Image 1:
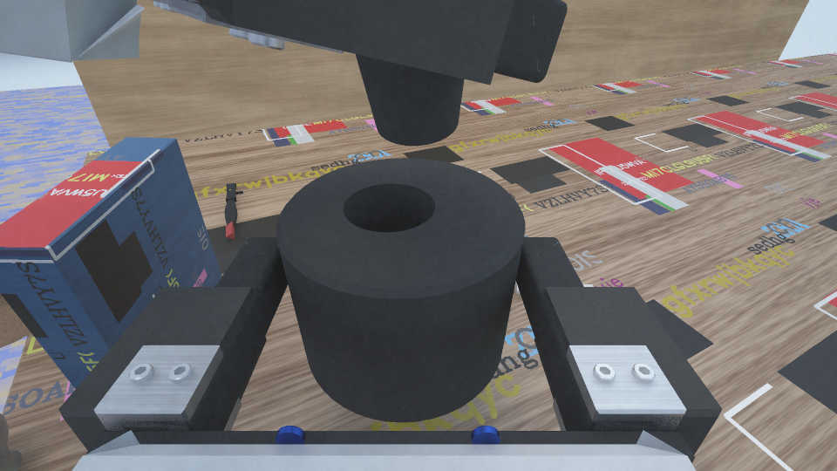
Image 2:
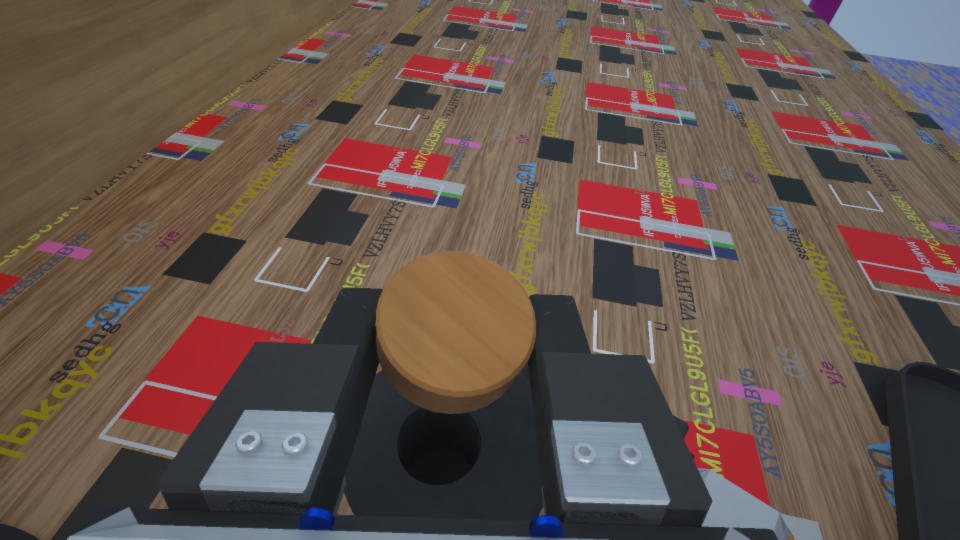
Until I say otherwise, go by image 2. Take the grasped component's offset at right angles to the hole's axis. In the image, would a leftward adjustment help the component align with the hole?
Yes

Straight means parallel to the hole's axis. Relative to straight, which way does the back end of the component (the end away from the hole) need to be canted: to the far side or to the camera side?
Far side

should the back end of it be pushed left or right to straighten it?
left

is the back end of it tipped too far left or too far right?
right

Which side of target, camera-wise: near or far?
Far.

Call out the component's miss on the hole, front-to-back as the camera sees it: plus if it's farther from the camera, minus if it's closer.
+11.4 mm
